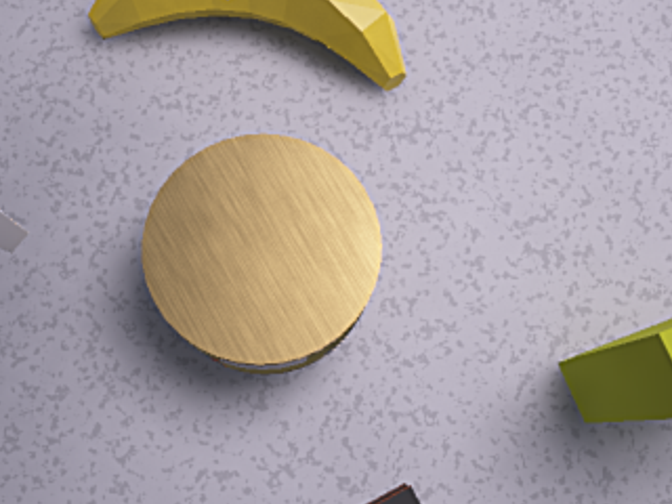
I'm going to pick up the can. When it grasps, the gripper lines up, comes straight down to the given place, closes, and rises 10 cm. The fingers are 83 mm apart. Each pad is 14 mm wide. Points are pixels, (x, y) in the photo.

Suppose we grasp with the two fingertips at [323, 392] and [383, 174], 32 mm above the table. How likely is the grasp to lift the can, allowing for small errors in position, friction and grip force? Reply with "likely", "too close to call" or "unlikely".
unlikely
